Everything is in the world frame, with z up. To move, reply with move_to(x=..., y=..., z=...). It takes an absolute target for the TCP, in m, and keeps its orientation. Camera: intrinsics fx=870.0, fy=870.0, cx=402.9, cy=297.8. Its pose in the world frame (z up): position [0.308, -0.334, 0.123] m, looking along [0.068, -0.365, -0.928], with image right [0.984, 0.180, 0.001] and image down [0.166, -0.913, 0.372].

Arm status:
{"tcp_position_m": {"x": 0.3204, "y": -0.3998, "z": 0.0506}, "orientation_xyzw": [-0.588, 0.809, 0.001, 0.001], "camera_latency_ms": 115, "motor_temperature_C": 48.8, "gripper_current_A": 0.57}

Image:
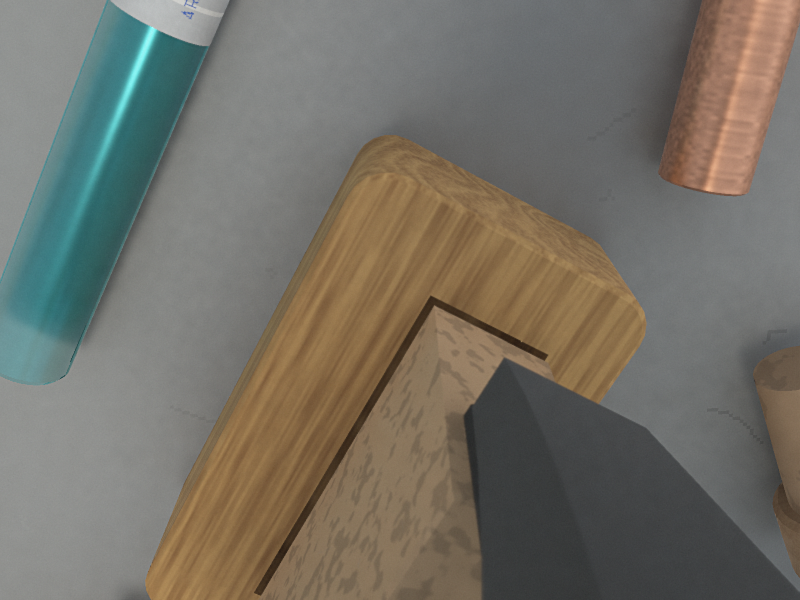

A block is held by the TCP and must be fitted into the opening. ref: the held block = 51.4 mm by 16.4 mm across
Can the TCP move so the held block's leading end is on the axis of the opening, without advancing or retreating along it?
move_to(x=0.3201, y=-0.3996, z=0.0506)
